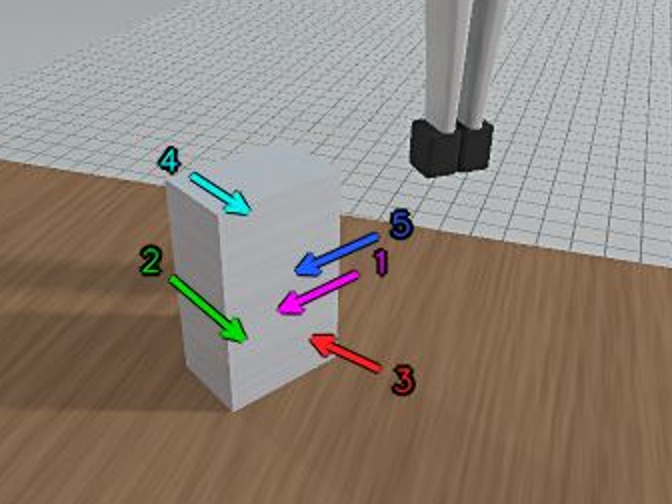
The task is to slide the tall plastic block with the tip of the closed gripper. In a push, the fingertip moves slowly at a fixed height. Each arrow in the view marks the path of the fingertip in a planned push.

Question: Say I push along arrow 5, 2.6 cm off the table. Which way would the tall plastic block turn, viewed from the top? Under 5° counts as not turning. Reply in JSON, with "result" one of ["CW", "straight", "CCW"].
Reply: {"result": "straight"}
